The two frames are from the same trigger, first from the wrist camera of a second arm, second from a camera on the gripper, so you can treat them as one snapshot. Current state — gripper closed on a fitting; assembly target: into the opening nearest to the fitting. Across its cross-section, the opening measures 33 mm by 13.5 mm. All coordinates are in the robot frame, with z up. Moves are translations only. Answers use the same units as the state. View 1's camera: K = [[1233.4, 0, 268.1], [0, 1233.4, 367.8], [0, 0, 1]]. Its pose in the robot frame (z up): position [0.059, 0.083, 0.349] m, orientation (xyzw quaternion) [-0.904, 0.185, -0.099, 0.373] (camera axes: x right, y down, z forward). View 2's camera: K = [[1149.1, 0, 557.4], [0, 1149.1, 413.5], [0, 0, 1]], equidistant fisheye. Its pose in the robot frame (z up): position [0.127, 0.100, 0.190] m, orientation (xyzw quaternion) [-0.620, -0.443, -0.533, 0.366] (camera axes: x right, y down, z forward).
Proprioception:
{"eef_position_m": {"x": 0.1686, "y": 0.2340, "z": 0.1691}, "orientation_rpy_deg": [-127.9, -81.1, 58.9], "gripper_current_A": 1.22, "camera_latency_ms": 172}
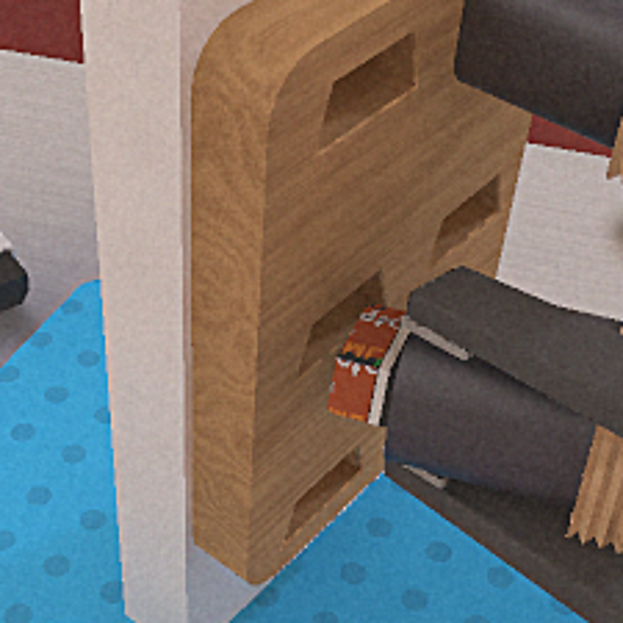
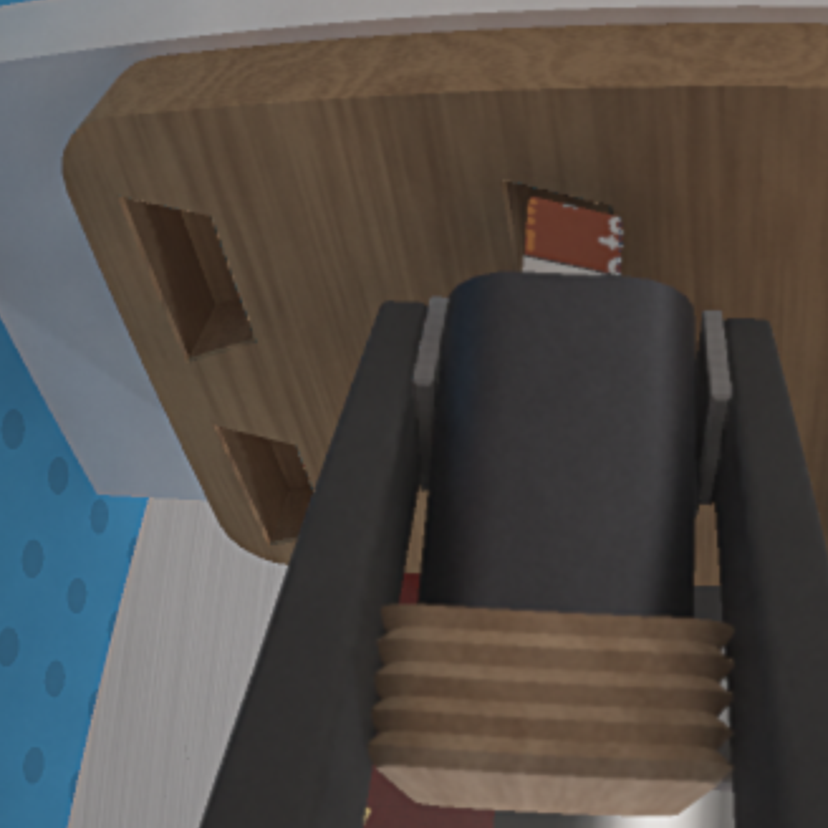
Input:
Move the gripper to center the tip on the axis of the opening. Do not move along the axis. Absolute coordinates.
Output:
{"x": 0.1772, "y": 0.2382, "z": 0.1663}
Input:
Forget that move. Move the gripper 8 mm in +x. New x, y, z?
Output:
{"x": 0.1766, "y": 0.2340, "z": 0.1691}
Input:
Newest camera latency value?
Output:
172 ms
